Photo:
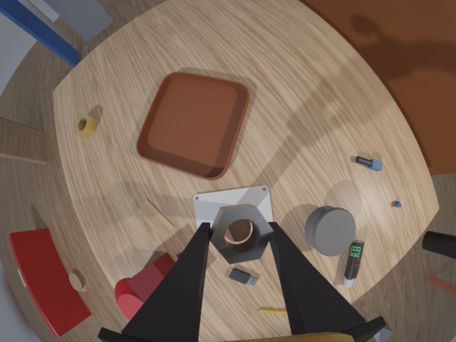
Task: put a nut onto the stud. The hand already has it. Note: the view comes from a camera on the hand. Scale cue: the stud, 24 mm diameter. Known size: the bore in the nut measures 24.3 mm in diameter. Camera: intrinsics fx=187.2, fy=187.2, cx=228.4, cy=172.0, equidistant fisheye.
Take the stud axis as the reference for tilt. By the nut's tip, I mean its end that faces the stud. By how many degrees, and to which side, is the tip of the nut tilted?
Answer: 13° to the left
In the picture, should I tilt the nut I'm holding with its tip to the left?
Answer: No
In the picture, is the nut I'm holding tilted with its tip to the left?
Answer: Yes
